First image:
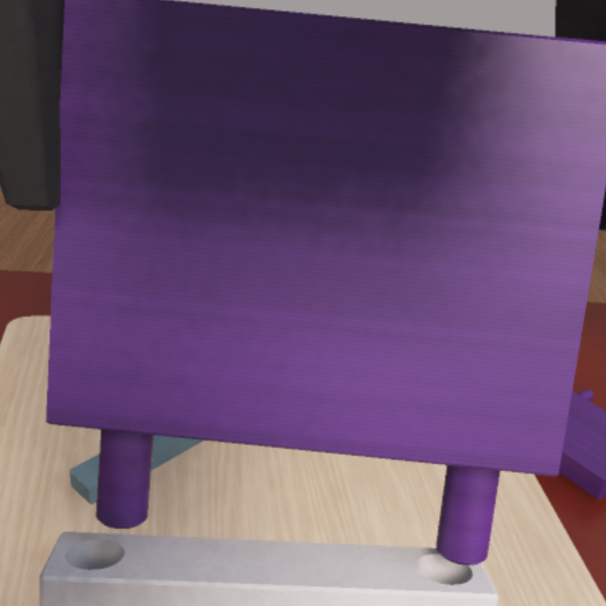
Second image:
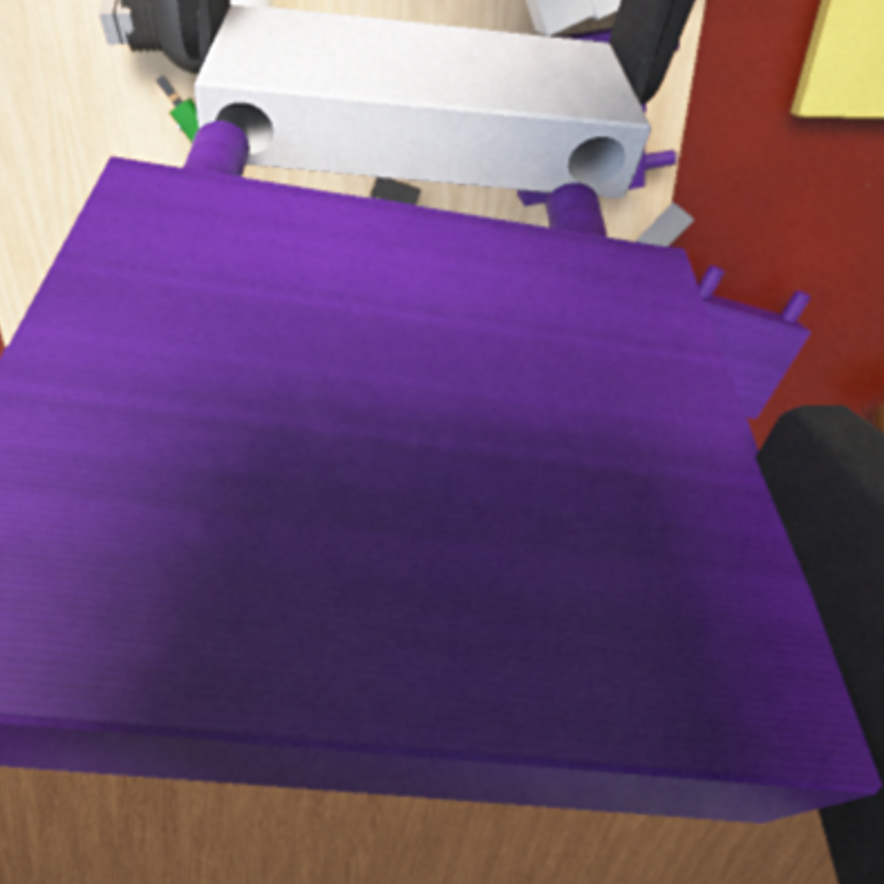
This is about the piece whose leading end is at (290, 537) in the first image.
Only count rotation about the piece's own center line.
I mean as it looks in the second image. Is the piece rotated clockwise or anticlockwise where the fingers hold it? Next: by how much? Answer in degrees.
Clockwise, 10°
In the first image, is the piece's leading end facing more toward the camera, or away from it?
Away
